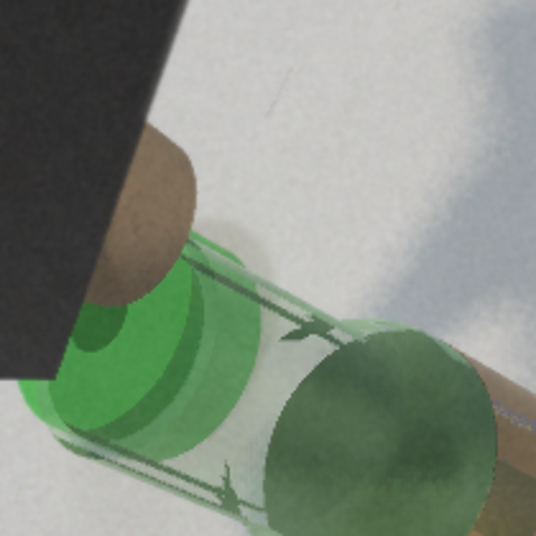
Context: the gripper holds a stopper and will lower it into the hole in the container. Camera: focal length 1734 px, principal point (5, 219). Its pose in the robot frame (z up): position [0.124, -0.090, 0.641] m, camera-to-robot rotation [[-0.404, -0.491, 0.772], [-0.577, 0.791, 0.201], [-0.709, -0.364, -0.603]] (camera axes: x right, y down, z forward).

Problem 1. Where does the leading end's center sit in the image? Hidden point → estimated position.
(133, 222)
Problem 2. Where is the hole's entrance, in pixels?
(123, 340)
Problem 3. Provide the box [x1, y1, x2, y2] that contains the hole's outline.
[47, 243, 204, 441]
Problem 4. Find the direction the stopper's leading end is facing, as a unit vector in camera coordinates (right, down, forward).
[0.77, 0.33, 0.55]
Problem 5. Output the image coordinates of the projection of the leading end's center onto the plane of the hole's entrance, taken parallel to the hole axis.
(244, 282)
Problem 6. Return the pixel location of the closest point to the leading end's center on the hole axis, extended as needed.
(11, 286)
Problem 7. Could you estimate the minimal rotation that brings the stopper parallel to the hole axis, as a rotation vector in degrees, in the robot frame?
[4, -3, 0]
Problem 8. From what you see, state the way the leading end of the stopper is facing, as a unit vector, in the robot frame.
[-0.05, -0.08, -1.00]
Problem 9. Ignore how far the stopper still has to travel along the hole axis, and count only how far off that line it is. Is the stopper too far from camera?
No
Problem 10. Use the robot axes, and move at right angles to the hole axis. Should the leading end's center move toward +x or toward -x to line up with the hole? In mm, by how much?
9.3 mm +x
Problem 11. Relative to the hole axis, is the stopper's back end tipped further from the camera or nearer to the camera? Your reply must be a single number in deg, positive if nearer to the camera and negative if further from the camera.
-4
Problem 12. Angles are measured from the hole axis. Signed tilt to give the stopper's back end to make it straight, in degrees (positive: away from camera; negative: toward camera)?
-4°
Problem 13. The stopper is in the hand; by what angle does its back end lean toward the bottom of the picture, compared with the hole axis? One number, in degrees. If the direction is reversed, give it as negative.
4
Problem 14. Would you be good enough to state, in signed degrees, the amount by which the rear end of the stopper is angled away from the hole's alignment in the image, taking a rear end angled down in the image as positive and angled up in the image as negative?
+4°
